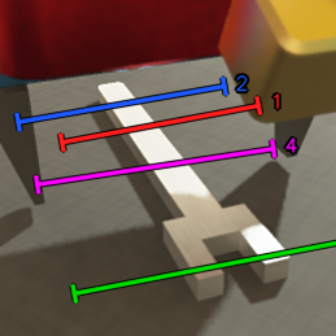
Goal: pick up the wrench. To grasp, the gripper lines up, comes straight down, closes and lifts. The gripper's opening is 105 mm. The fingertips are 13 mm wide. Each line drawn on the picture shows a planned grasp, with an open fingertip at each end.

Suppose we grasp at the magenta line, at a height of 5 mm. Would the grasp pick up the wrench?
Yes.
